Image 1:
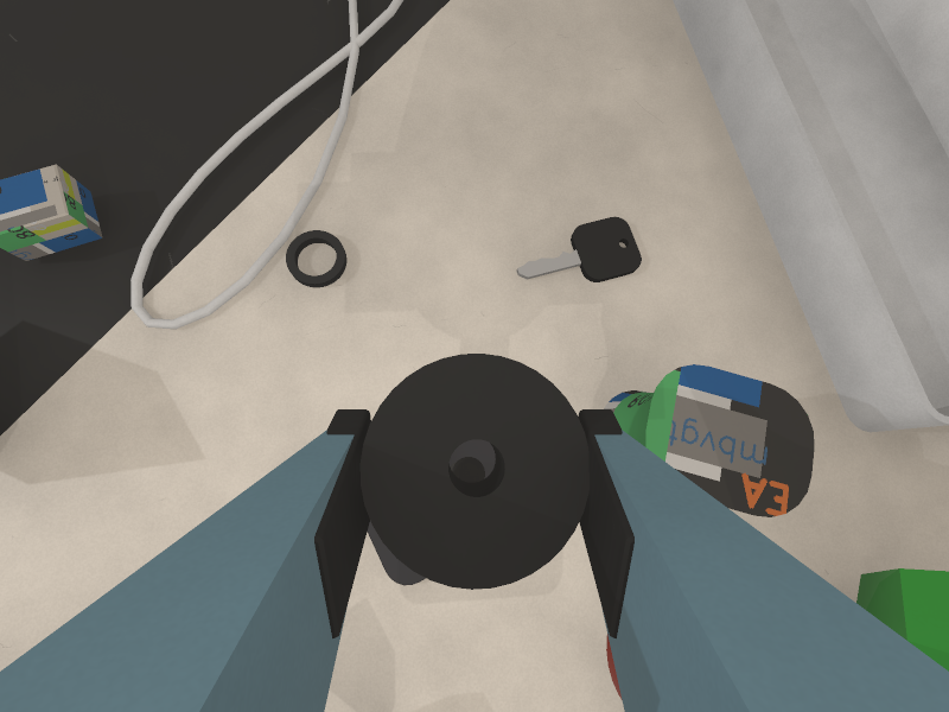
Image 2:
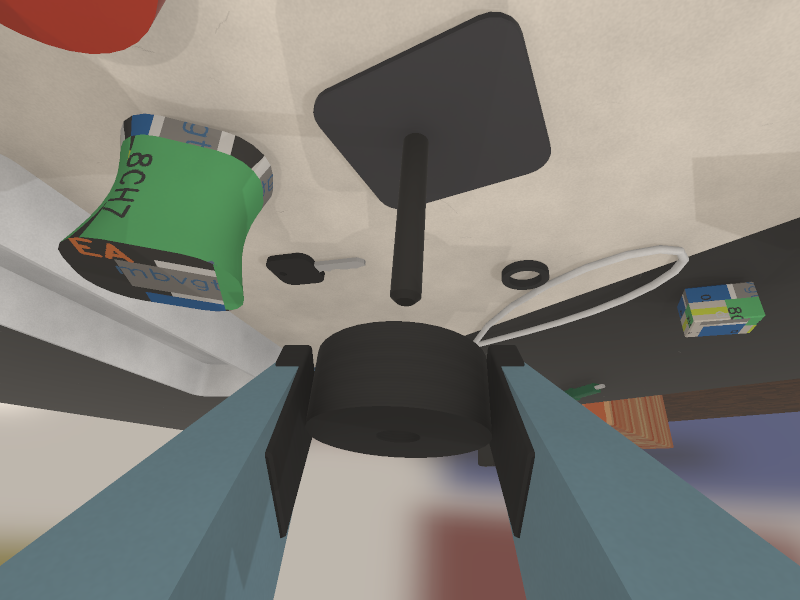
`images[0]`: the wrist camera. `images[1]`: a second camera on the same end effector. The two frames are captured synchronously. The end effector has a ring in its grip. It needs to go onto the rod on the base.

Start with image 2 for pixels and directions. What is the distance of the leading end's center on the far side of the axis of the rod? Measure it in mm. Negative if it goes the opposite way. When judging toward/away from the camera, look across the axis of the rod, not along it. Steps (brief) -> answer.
Leading end at (401, 362), rod at (405, 302)
Gap along the axis ≈ 14.9 mm
Pushed straight on, it lands at (405, 307)
Its miss has a component of 5.4 px away from the camera
Scale that way ≈ 1.69 px/mm
Offset = 5.4 / 1.69 = 3.2 mm
So: 3.2
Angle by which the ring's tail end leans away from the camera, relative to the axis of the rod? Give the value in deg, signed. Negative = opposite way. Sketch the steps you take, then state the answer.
Leading end at (401, 362)
10 mm back along its center line: (399, 402)
If it were straight, that would be at (399, 403)
The difference has a component of 1.1 px toward the camera
At about 0.94 px/mm, that's 1.1 / 0.94 = 1.2 mm
Its tail end leans asin(1.2 / 10) = 7° that way, so its leading end points away from the camera
So: -7
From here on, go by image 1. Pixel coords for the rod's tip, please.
(468, 473)
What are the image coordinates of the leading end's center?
(472, 458)
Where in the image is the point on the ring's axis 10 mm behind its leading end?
(474, 463)
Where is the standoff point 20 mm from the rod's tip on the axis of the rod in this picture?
(474, 474)
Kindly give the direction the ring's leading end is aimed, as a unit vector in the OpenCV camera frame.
[-0.05, 0.12, 0.99]
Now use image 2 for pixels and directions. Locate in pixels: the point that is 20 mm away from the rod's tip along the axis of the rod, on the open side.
(400, 379)
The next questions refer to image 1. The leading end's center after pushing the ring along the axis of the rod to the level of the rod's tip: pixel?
(468, 460)
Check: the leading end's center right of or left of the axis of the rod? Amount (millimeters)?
Left, 0.1 mm
